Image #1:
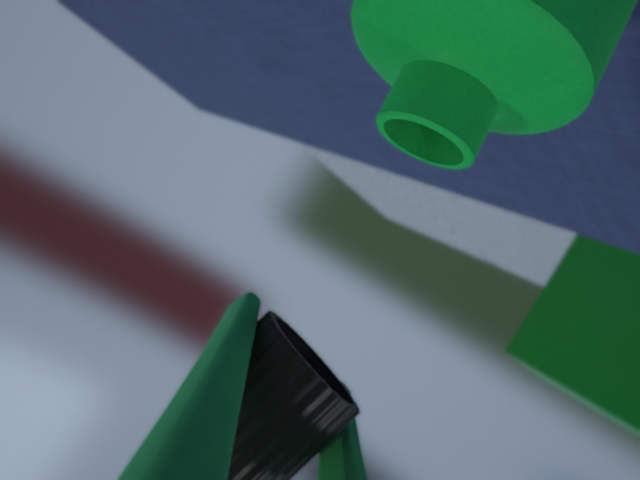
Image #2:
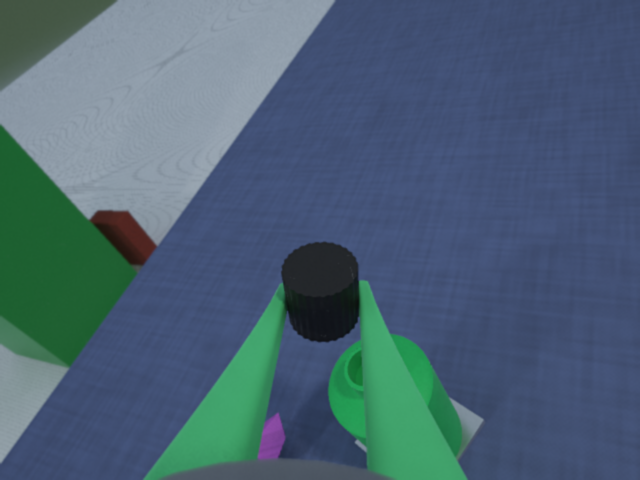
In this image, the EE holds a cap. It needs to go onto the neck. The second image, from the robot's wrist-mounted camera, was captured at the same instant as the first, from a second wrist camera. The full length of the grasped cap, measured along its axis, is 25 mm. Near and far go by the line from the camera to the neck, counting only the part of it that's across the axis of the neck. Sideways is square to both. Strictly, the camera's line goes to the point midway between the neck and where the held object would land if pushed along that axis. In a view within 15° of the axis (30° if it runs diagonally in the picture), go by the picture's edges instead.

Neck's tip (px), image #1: [422, 143]
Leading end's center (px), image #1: [314, 359]
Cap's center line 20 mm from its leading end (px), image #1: [240, 429]
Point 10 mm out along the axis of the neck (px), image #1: [401, 184]
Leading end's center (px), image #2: [324, 313]
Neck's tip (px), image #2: [366, 366]
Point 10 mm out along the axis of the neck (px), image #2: [358, 357]
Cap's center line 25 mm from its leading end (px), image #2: [319, 267]
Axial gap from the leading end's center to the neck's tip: 50.2 mm
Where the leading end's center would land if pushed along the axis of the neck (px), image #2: [366, 366]
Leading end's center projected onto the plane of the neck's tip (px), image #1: [422, 143]
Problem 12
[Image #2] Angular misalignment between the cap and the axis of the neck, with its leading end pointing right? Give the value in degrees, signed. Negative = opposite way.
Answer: -20.1
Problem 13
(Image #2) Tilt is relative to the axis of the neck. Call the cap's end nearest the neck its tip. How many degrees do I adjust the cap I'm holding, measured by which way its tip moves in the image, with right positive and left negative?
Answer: 20.1°
